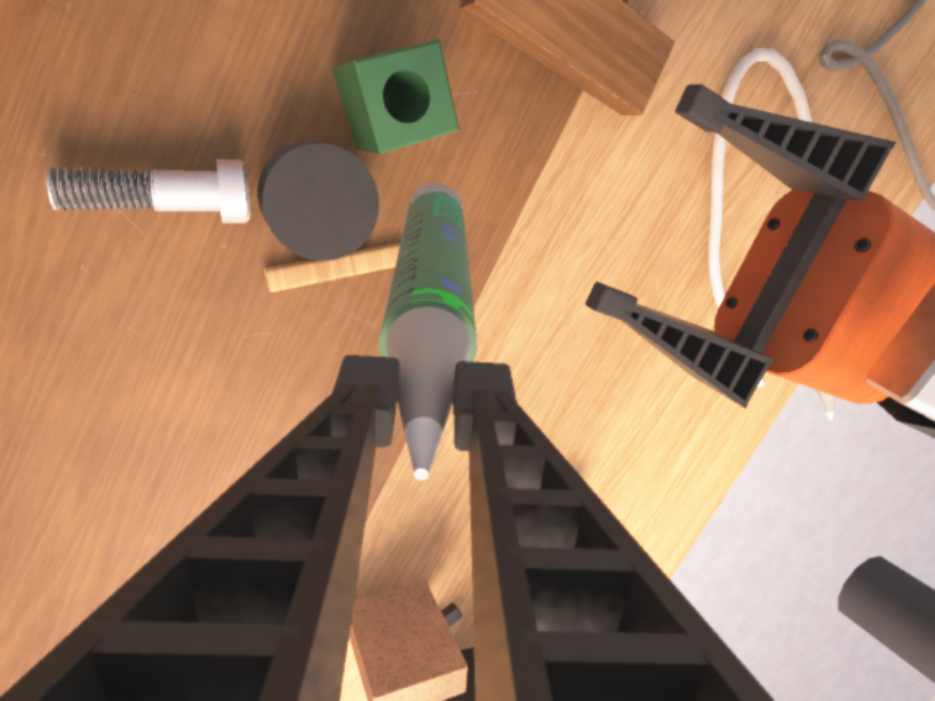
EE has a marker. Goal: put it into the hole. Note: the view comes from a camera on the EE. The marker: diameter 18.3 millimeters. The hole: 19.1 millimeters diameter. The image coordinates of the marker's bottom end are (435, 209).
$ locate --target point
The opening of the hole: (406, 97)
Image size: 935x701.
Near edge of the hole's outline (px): (382, 92)
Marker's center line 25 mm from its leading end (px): (434, 231)
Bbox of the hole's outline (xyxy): [382, 69, 429, 123]
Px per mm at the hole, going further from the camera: 2.5
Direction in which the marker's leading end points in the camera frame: [-0.03, -0.47, 0.88]
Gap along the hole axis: 45.6 mm
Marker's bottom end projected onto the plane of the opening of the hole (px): (396, 194)
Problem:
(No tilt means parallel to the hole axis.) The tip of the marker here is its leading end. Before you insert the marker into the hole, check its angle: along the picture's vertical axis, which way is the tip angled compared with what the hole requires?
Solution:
Up
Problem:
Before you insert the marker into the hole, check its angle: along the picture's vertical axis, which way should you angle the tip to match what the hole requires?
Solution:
Down
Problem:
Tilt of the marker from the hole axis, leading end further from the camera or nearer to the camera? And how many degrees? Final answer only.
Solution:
Further, 20°
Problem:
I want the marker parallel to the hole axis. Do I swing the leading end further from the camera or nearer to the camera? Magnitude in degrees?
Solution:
Nearer, 20°
